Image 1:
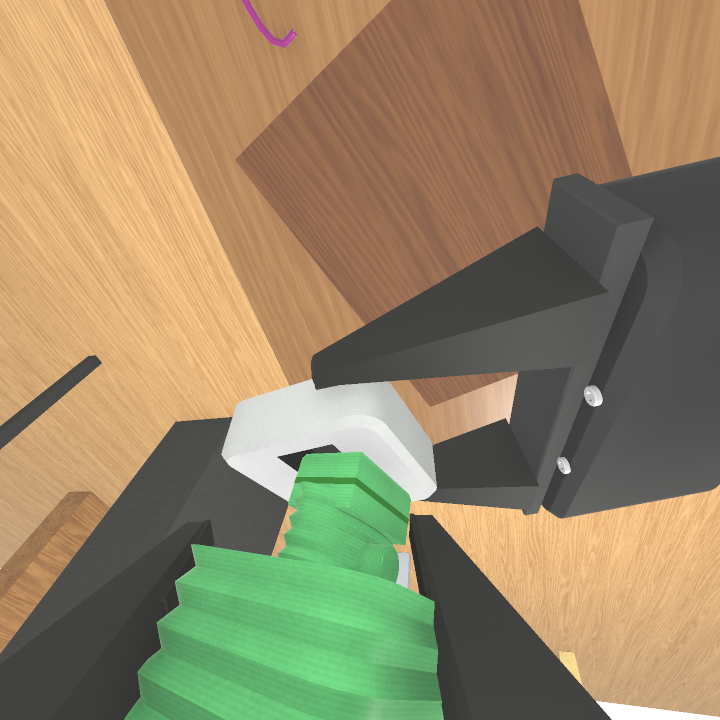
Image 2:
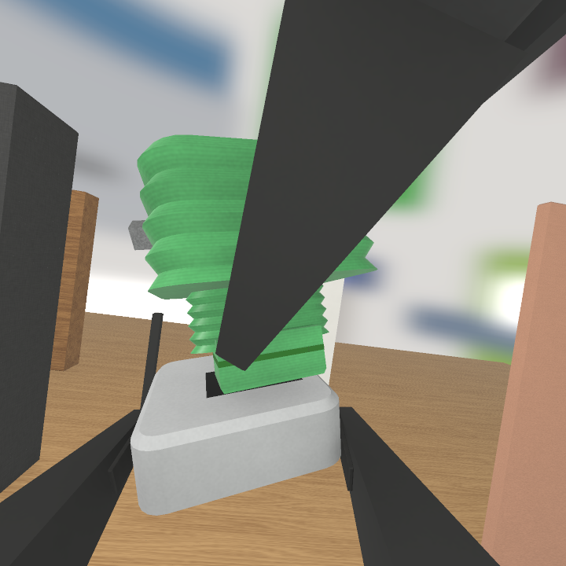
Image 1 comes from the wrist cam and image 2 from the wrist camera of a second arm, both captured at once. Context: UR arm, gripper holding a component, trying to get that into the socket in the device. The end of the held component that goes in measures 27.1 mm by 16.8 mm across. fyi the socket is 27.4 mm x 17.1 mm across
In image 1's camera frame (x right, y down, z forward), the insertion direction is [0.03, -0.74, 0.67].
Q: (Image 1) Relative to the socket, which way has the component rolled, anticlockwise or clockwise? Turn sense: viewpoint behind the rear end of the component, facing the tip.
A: Anticlockwise
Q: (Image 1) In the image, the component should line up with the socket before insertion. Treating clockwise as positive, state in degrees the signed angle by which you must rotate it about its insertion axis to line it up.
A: +3°
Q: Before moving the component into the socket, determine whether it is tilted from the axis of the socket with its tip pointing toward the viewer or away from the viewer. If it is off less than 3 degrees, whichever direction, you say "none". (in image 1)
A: Toward
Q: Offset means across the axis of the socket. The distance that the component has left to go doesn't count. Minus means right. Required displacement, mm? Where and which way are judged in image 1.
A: 8.0 mm
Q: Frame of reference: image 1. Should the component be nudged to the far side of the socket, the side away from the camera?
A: Yes
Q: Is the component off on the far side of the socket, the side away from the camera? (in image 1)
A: No
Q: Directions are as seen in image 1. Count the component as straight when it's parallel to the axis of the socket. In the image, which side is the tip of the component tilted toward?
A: Right
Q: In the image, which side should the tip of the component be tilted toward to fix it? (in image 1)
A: Left
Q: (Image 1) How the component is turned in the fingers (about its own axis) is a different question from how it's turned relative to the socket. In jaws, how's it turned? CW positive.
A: -29°
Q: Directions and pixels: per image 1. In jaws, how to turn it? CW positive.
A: +29°
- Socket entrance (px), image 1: (330, 472)
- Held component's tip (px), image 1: (360, 474)
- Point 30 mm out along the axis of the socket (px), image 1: (319, 598)
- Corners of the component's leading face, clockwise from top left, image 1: (306, 453), (361, 451), (409, 494), (359, 492)
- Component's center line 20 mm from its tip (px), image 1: (342, 561)
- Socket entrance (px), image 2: (251, 376)
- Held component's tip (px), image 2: (268, 376)
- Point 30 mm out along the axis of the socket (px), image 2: (244, 279)
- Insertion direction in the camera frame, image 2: [0.06, 0.99, 0.12]
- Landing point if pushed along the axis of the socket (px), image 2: (269, 390)
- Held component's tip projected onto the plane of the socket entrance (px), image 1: (360, 460)
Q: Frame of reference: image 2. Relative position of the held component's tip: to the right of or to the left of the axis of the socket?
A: Right
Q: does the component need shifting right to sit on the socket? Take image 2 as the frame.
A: no
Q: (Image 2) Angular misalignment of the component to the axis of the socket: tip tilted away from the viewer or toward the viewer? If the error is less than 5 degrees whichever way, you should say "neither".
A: Toward
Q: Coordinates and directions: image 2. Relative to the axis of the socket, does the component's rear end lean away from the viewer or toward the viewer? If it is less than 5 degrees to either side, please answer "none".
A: Away
